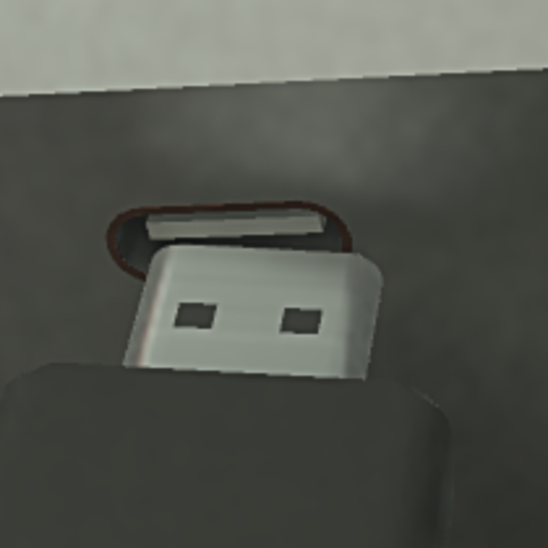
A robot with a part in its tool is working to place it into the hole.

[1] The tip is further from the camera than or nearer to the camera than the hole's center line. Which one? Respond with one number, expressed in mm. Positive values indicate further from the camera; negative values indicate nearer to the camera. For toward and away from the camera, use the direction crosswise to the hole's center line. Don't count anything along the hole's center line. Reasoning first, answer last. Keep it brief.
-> Tip at [267, 267], hole at [228, 242]
Gap along the axis ≈ 2.3 mm
Pushed straight in, it lands at [282, 225]
Its miss has a component of 33.6 px nearer to the camera
Scale that way ≈ 21.06 px/mm
Offset = 33.6 / 21.06 = 1.6 mm
Answer: -1.6

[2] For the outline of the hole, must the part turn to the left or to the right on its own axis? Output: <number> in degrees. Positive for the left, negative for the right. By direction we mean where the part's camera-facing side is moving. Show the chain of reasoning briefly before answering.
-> Across its tip, its midline runs from [154, 262] to [382, 273]
Matched to the hole, that would run from [157, 274] to [379, 261]
So it's rolled about 9° to the right
Answer: 9

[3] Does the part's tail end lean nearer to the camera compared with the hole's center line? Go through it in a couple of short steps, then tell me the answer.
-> Tip at [267, 267]
10 mm back along its center line: [213, 509]
If it were straight, that would be at [195, 479]
The difference has a component of 24.6 px further from the camera
At about 22.54 px/mm, that's 24.6 / 22.54 = 1.1 mm
Its tail end leans asin(1.1 / 10) = 6° that way, so its tip points nearer to the camera
Answer: no

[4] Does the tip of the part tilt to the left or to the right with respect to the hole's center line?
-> left

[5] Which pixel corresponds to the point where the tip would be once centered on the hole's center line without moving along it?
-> [212, 284]
